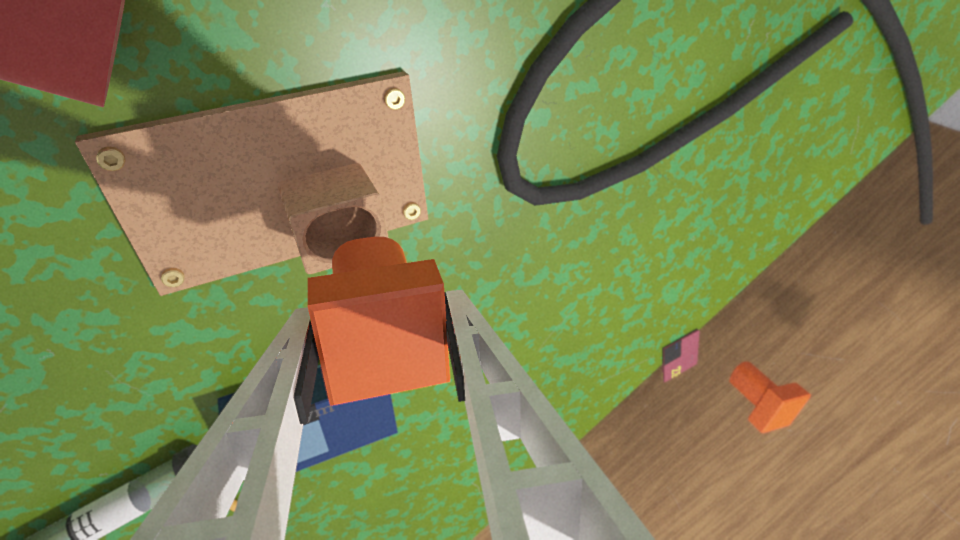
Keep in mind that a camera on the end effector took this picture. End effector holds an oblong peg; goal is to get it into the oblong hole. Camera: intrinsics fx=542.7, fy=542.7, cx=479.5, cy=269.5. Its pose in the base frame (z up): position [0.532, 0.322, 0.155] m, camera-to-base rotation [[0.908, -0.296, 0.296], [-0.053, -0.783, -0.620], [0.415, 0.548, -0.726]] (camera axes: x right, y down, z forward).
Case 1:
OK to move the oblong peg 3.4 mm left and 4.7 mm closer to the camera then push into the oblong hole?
No. Swing the oblong peg's tail end 8 deg right and 8 deg farther from the camera, pivoting on its tip. Turn it 4 deg counterclockwise, as seen from its tail end. Then make that move, and push it straight in.
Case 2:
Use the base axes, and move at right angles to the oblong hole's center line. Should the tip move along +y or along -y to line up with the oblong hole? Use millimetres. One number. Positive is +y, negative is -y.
4.0
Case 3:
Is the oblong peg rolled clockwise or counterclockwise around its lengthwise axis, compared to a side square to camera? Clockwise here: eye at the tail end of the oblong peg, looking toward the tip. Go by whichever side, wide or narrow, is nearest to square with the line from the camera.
Clockwise
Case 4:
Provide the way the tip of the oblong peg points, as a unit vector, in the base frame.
[0.16, -0.10, -0.98]
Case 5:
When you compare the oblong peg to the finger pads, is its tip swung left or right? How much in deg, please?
Left, 6 deg
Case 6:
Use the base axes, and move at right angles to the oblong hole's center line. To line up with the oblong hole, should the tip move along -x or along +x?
-x
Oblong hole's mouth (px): [342, 235]
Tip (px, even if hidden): [368, 259]
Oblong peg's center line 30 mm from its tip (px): [380, 324]
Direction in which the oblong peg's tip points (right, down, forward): [-0.26, -0.50, 0.82]
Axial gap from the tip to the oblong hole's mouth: 9.0 mm
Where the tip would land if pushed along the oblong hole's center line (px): [360, 242]
